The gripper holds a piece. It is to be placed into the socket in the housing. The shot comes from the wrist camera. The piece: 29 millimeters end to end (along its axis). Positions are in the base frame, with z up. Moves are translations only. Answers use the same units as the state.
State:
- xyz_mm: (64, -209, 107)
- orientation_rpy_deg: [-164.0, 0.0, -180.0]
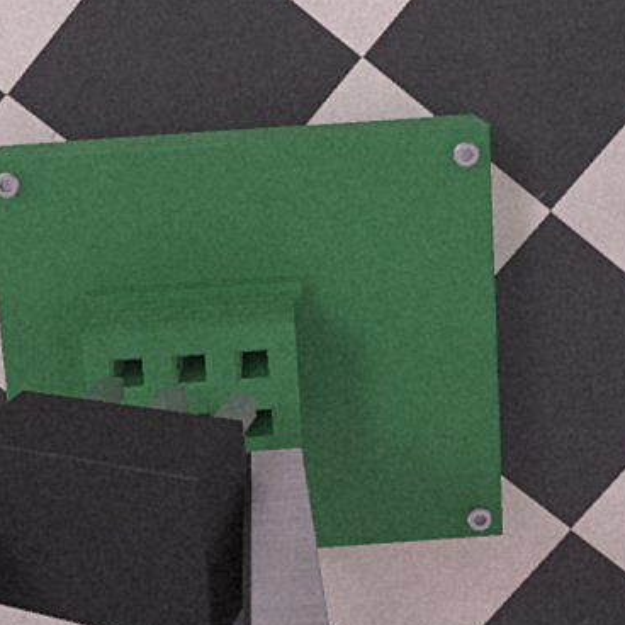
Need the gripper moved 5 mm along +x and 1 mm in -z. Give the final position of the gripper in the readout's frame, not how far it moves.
(69, -209, 106)
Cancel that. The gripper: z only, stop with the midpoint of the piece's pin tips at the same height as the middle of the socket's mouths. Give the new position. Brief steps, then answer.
Now at (64, -209, 107)
Move by (0, 0, -21)
x: 64 + 0 = 64
y: -209 + 0 = -209
z: 107 - 21 = 86
Answer: (64, -209, 86)
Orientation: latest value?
[-164.0, 0.0, -180.0]
